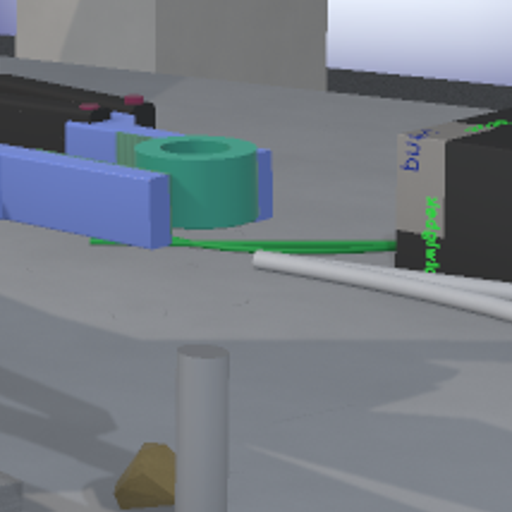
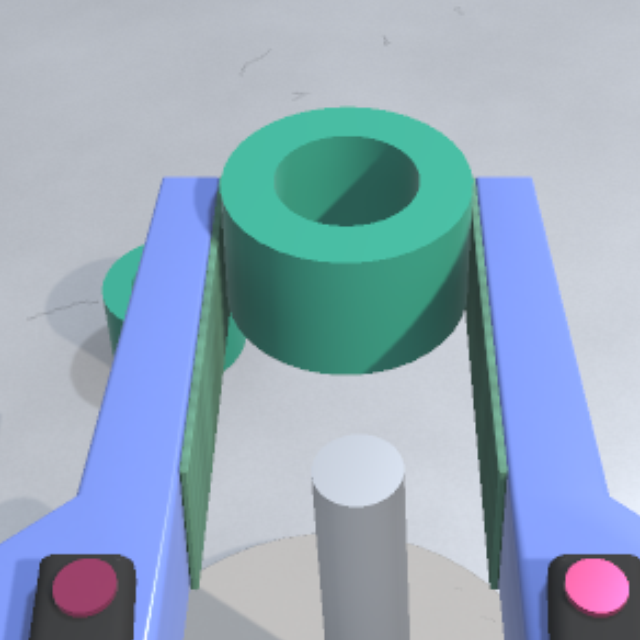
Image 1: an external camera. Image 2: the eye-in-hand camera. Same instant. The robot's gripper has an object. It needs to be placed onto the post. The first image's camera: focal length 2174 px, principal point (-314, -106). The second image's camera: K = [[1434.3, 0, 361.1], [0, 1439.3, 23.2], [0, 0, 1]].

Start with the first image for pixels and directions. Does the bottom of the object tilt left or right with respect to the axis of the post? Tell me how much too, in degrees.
right, 2 degrees
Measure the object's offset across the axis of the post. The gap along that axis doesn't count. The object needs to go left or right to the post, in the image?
Right
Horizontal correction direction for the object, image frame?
right
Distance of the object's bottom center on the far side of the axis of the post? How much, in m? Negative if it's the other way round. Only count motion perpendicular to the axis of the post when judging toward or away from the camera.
+0.0011
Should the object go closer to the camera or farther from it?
Closer
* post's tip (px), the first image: (202, 351)
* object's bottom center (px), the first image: (197, 215)
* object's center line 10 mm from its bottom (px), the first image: (196, 168)
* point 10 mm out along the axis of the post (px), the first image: (203, 304)
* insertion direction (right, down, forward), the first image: [0.01, 1.00, 0.07]
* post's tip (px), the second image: (357, 469)
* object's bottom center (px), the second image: (347, 289)
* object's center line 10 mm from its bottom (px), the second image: (347, 214)
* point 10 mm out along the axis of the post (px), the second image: (354, 406)
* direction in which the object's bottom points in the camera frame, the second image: [0.00, 0.85, 0.52]
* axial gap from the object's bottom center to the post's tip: 0.0286 m
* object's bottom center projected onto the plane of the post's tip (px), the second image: (358, 481)
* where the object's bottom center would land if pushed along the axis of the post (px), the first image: (195, 349)
